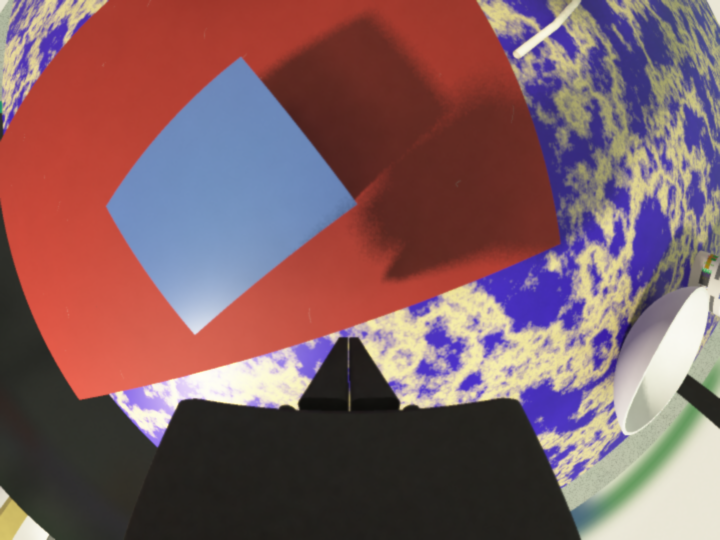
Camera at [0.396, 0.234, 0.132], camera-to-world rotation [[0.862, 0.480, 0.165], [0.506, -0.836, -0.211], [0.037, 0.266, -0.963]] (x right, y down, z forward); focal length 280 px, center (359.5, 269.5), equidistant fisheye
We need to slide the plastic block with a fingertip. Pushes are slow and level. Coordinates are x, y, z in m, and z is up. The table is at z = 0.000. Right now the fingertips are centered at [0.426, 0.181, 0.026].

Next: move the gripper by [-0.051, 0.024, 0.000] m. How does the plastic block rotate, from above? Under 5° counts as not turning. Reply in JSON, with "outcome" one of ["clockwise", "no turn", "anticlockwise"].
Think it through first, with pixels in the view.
The push goes from [348, 340] to [266, 234].
In the view, it goes mostly up.
The center of mass is at [235, 198].
The push's line passes through the center of mass.
Pushing up, through the center of mass, slides it with almost no turn.
Answer: {"outcome": "no turn"}

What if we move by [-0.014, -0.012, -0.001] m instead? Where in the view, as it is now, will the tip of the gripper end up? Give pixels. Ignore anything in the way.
[306, 345]
